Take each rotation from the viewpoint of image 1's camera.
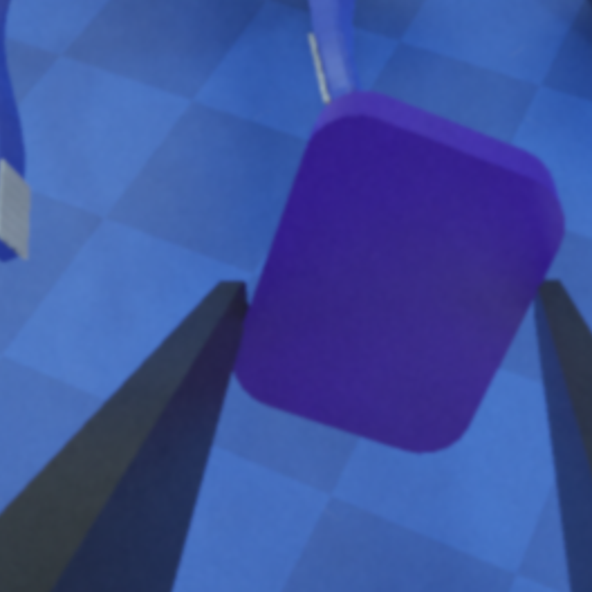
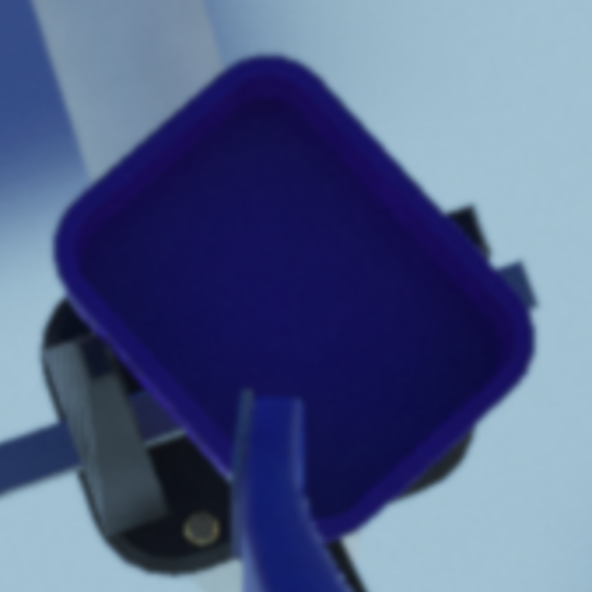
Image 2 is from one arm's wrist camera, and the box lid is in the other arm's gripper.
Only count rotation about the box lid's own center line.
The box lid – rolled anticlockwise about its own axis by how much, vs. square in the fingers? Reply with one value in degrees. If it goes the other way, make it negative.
-22
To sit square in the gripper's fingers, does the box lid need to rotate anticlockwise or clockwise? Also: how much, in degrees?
Anticlockwise, 22°
